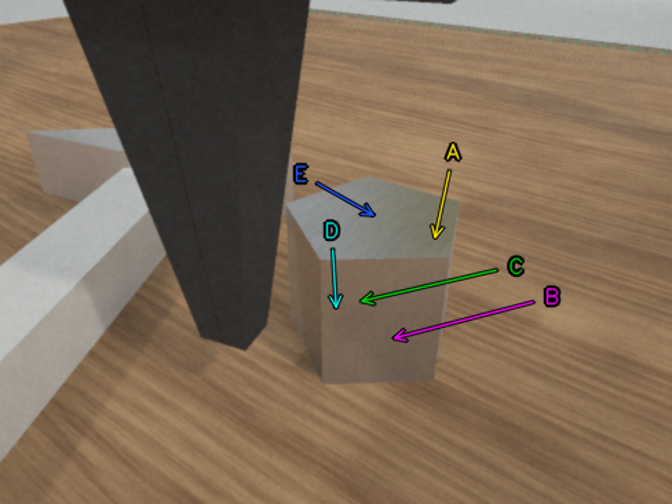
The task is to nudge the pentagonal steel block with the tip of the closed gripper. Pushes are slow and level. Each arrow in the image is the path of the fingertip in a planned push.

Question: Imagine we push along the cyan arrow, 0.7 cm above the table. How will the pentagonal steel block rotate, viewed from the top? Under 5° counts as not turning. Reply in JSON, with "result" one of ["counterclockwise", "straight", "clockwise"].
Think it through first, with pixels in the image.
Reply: The push goes from (332, 249) to (336, 307).
In the image, it goes mostly down.
The center of mass is at (373, 277). Projected to the push's height, it's at (372, 313).
The push's line passes left of the center of mass.
Pushing down, left of the center of mass, turns it counterclockwise.
Answer: {"result": "counterclockwise"}
